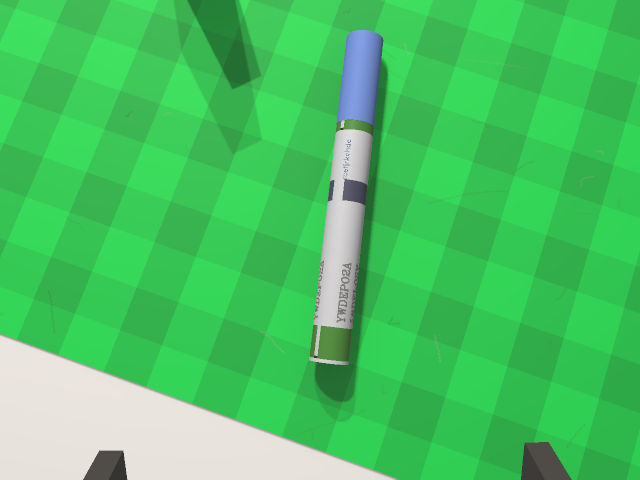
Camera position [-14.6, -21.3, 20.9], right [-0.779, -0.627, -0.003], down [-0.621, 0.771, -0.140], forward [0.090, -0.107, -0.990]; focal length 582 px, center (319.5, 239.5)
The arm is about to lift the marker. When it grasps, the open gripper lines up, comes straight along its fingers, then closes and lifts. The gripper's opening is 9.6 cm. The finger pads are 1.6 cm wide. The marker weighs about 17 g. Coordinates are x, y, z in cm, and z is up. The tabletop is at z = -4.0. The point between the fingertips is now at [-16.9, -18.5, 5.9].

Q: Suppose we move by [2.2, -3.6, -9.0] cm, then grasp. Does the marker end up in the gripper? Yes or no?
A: Yes
